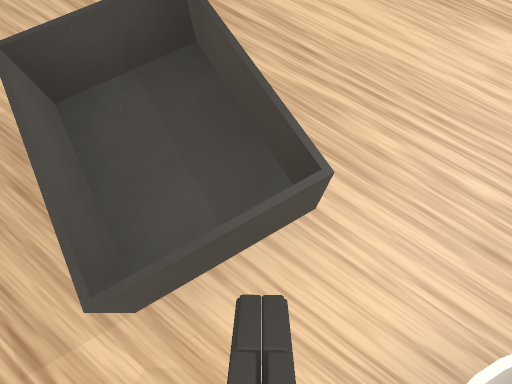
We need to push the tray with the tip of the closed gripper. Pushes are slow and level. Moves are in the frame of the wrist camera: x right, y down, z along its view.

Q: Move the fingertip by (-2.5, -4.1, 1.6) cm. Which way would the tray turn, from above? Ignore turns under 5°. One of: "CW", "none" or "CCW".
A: none
